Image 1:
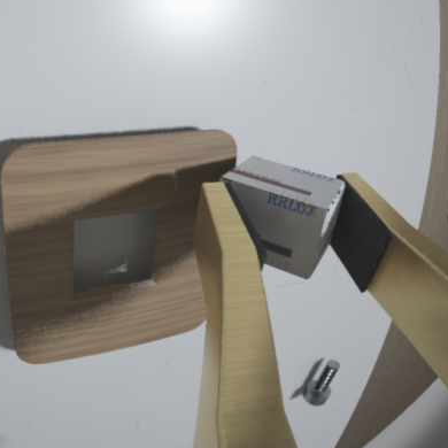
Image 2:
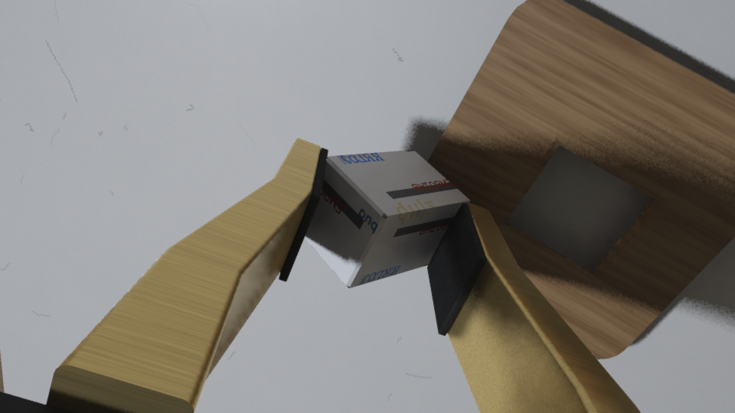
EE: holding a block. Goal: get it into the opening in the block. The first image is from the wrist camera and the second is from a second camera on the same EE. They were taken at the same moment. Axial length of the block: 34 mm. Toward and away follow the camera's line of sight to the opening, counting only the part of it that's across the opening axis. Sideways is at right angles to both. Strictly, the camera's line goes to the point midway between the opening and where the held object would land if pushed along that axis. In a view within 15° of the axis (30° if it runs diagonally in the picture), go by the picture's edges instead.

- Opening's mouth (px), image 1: [116, 254]
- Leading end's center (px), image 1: [231, 197]
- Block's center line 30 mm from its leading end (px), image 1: [316, 225]
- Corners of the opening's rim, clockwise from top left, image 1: [74, 222], [160, 210], [152, 281], [74, 295]
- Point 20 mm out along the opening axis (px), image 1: [141, 289]
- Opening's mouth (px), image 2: [576, 213]
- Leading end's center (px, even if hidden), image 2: [424, 206]
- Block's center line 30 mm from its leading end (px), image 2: [349, 220]
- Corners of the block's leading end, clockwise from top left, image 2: [415, 153], [468, 200], [432, 260], [384, 212]
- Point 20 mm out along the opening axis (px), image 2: [572, 249]
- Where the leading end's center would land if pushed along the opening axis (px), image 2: [430, 196]
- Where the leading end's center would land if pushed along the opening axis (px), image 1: [219, 189]
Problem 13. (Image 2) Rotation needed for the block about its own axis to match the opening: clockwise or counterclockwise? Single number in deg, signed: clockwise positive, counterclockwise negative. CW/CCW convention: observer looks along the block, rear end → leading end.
+1
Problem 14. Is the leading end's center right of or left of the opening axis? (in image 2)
Left
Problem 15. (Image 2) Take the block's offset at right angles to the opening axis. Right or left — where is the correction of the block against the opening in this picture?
Right
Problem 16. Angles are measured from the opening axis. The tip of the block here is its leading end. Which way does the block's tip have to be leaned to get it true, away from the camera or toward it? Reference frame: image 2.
Toward
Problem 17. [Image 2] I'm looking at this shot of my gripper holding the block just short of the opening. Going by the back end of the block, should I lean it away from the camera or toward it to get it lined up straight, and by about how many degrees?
Away from the camera, 9°
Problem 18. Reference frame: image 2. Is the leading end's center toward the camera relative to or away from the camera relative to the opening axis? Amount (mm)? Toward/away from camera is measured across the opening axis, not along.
Away, 9.4 mm
